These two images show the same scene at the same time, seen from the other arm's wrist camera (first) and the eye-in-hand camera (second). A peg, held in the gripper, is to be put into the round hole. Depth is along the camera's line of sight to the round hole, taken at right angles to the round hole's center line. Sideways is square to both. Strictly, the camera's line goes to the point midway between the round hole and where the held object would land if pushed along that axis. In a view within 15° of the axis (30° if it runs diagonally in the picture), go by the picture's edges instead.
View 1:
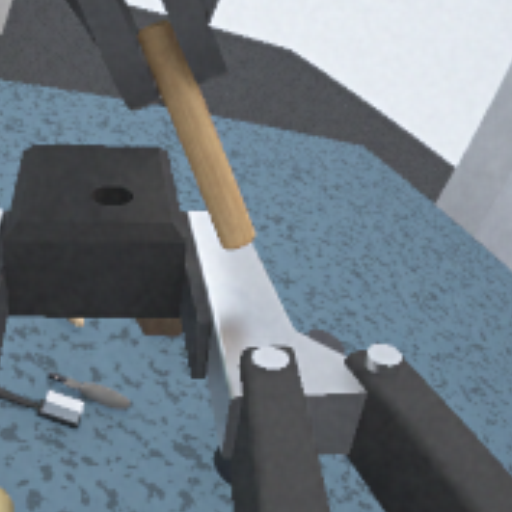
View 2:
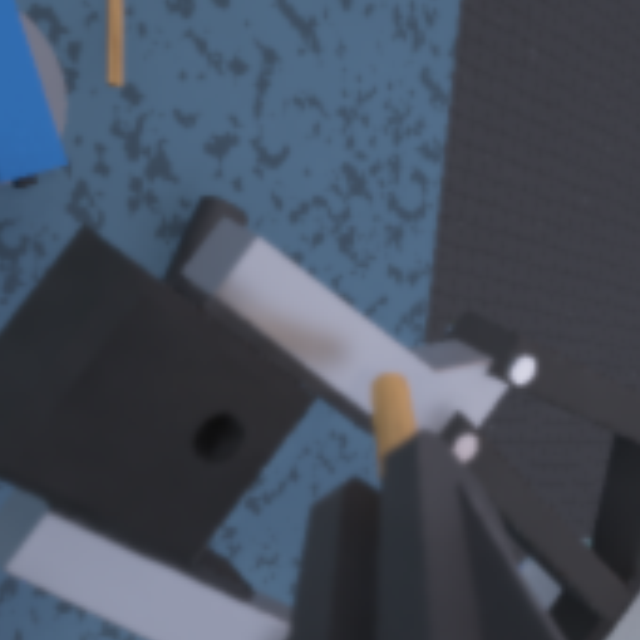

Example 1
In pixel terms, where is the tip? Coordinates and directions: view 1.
(240, 244)
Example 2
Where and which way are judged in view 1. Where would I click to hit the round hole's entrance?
(112, 195)
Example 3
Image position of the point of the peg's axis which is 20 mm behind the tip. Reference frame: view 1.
(189, 114)
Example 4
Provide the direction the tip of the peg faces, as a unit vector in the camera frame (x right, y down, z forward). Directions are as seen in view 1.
[0.38, 0.91, 0.13]
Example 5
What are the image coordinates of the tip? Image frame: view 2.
(389, 386)
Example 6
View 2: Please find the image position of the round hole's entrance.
(219, 438)
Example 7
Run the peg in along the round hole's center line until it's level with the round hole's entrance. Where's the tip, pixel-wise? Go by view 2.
(384, 383)
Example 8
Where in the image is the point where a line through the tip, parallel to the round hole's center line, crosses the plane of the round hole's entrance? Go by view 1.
(239, 251)
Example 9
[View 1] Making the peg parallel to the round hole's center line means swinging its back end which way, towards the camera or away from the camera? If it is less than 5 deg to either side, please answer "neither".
Towards
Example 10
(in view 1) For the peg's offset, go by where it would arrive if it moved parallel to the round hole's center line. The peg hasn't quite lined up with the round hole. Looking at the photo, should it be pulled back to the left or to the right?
It should be pulled back to the left.
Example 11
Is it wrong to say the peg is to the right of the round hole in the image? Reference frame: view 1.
No
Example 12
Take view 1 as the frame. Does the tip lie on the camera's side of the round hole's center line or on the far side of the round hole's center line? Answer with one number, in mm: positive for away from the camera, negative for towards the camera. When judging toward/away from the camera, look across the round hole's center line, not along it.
-14.5
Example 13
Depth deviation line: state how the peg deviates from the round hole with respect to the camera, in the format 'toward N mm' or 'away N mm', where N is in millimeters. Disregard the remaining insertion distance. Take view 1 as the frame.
toward 14.5 mm
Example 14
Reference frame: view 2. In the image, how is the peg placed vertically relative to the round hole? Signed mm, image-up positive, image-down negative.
+18.7 mm
